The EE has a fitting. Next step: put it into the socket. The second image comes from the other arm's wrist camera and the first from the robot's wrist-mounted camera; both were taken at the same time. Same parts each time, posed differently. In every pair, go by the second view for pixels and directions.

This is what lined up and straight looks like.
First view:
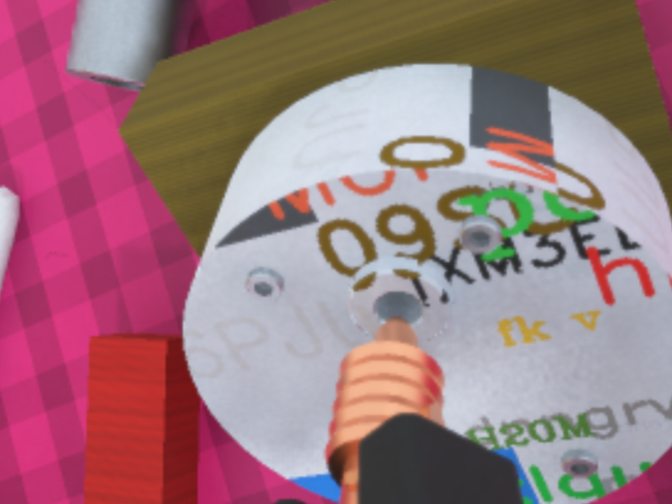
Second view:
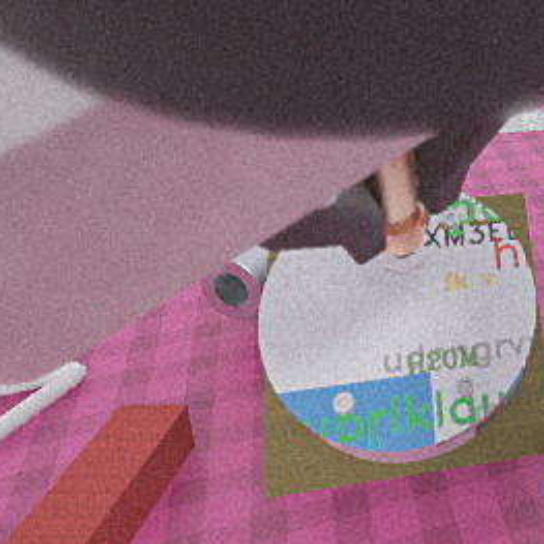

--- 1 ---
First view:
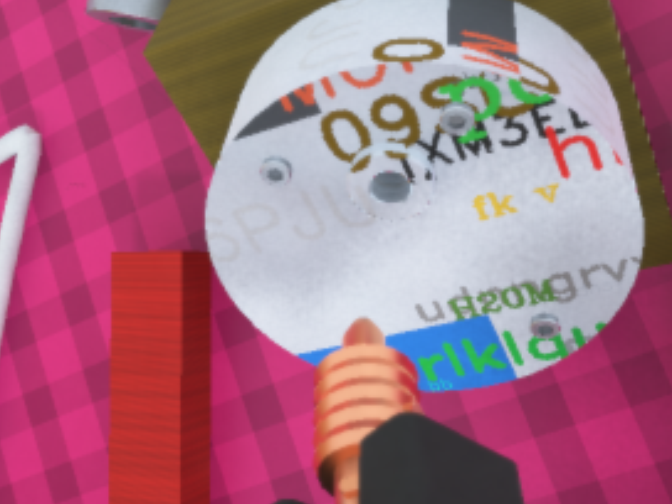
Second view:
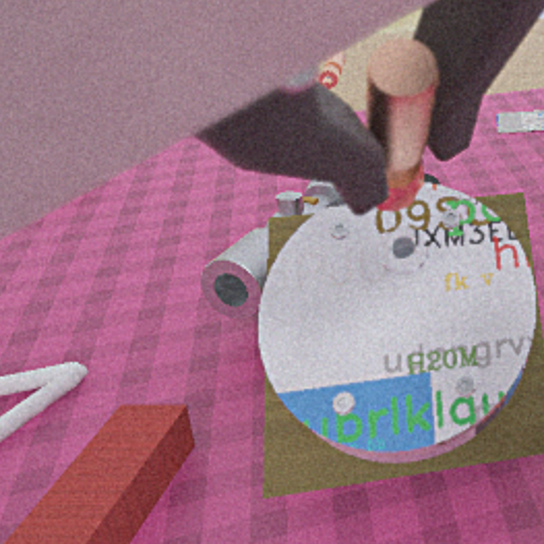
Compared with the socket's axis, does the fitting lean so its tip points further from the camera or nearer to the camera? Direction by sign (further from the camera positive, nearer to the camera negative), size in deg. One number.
3
